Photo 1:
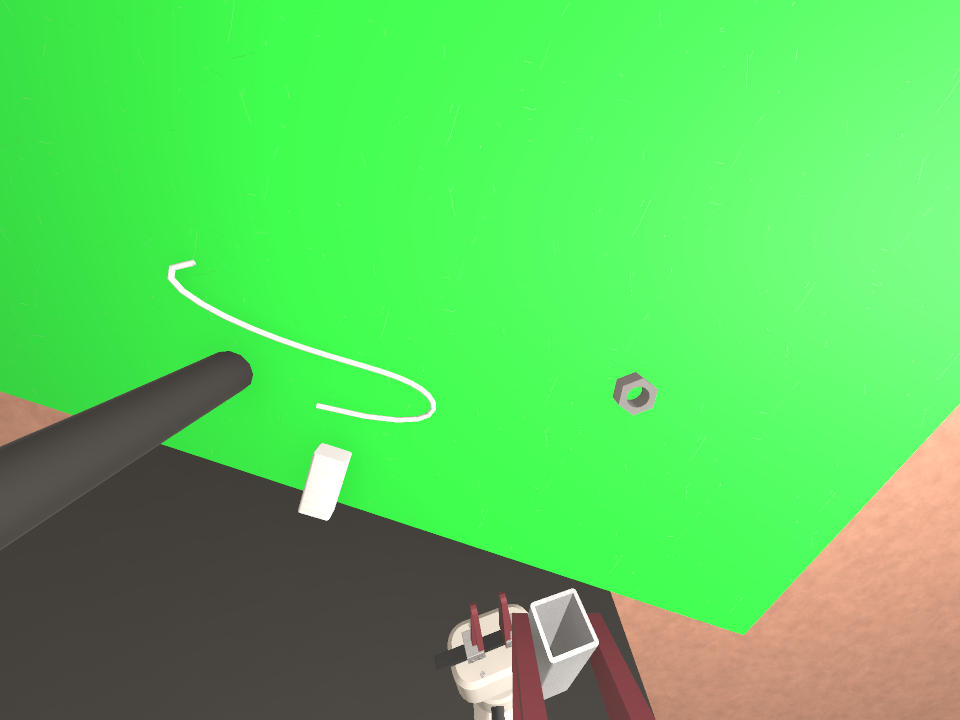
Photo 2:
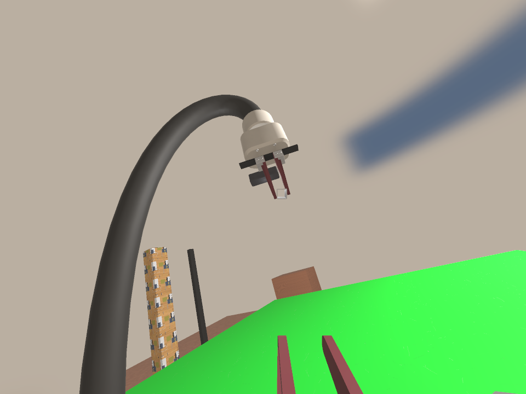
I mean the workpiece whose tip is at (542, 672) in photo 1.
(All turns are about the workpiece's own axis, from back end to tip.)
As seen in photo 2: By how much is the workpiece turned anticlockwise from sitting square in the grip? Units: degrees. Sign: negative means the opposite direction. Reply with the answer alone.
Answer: -17
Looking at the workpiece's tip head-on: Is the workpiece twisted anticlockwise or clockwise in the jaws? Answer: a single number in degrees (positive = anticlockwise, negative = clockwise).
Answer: -17
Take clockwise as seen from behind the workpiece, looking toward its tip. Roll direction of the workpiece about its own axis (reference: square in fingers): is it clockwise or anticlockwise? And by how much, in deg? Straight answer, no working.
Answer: 17° anticlockwise
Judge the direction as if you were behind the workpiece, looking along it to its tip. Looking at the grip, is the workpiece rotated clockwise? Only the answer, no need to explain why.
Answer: No
